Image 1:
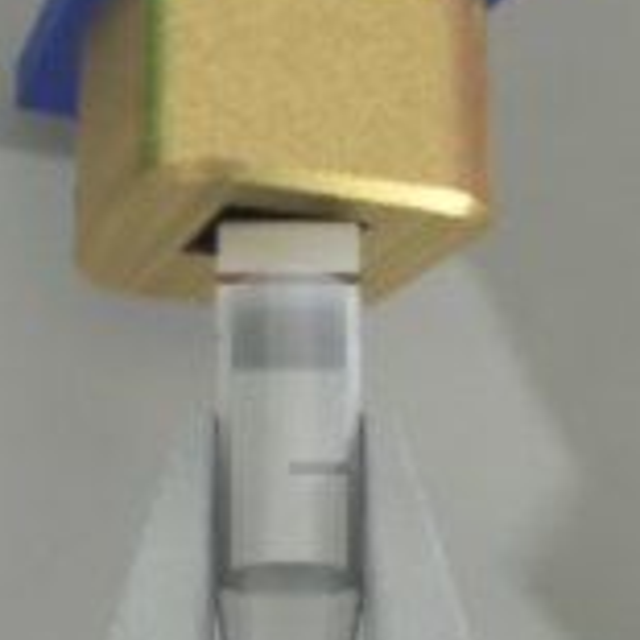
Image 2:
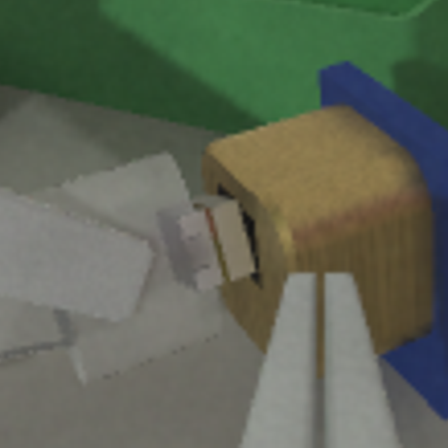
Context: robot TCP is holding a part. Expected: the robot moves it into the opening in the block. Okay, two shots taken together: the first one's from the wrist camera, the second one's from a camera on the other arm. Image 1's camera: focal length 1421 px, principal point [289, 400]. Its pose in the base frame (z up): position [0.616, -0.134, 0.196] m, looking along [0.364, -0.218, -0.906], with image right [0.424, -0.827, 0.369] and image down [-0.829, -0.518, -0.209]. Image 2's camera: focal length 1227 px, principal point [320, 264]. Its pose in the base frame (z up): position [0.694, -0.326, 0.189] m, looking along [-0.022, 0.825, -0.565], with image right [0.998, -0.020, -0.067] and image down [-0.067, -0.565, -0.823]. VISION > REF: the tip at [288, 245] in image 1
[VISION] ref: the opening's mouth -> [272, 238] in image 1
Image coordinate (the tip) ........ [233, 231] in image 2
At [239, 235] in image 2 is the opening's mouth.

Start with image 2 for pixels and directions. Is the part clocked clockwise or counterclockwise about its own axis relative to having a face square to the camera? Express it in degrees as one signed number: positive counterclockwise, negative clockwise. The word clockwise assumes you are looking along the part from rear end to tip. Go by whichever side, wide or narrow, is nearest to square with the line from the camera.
-13
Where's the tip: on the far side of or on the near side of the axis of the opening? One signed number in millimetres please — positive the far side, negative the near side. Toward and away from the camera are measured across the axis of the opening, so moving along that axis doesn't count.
-1.8
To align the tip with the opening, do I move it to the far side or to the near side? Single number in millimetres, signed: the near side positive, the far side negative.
-1.8
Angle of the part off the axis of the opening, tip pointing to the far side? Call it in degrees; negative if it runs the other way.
0
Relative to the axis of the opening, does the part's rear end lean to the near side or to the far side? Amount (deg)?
0°
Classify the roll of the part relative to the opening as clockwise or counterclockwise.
Counterclockwise
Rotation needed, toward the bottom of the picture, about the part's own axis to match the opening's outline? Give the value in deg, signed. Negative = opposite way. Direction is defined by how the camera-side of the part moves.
22
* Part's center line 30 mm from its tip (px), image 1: [289, 569]
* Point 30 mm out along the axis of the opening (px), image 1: [272, 556]
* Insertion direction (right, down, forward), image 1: [0.00, -0.97, 0.22]
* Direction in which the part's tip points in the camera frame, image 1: [0.00, -0.97, 0.22]
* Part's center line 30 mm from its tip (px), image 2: [61, 289]
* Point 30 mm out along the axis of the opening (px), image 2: [69, 293]
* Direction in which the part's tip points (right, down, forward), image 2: [0.88, -0.32, 0.36]
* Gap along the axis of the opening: 1.2 mm
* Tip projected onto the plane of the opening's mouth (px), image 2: [240, 229]
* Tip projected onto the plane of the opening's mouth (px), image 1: [288, 233]
